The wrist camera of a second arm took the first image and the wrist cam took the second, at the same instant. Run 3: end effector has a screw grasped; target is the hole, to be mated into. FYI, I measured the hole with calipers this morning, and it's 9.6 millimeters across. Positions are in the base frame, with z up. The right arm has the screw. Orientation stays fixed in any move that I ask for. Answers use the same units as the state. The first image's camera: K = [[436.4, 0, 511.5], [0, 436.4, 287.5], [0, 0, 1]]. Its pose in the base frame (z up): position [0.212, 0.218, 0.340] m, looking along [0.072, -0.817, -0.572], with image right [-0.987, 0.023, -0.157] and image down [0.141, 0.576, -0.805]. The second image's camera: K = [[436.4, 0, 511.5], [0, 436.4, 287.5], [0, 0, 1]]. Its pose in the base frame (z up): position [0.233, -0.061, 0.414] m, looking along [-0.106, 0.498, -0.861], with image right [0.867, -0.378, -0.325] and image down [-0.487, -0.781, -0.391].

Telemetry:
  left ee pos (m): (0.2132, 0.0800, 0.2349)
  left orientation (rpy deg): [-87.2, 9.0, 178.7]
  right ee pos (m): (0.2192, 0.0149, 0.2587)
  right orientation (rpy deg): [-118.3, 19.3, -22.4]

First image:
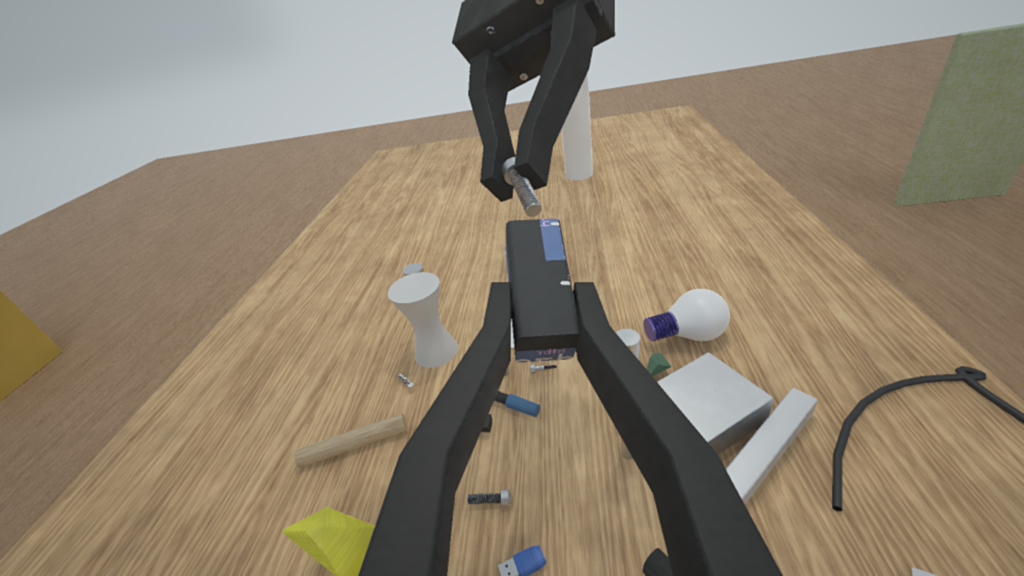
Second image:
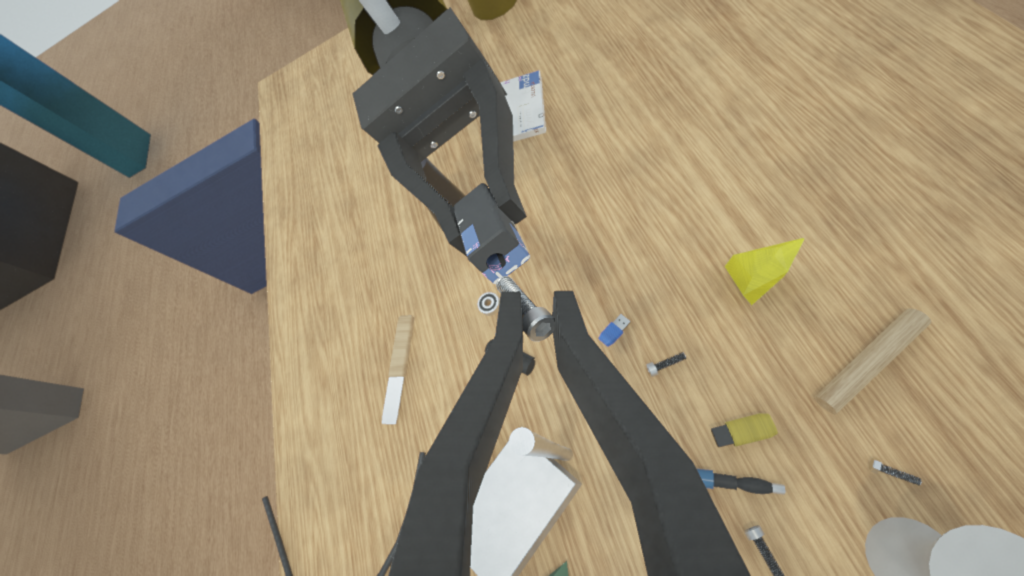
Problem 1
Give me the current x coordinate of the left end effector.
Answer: 0.2132 m

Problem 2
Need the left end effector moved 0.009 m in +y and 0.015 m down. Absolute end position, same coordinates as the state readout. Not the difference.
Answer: (0.2132, 0.0890, 0.2199)
